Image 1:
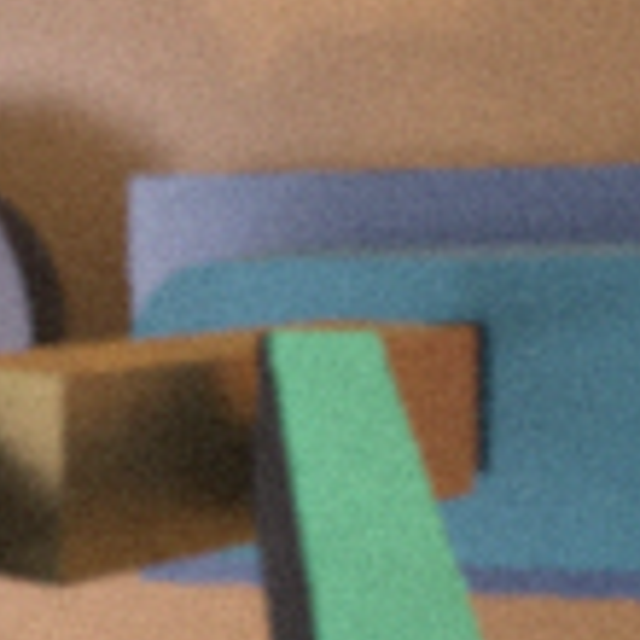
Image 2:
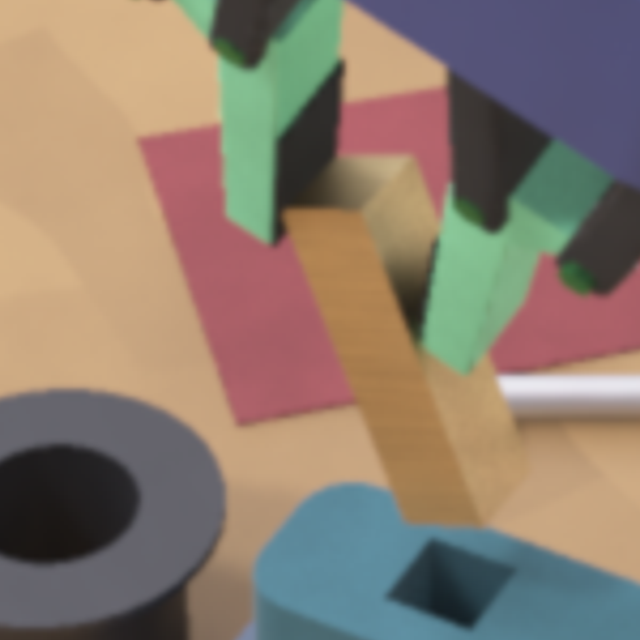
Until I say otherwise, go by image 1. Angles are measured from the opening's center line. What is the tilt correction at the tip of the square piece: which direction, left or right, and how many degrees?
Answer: Left, 21°

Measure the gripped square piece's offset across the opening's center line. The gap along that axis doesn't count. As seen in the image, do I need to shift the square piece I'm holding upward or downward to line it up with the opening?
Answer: downward

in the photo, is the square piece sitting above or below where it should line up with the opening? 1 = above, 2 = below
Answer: 1

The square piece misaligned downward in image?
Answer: No

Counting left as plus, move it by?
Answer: 2.1 mm

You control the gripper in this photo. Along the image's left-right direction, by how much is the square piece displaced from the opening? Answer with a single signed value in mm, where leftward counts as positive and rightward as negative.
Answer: -2.1 mm
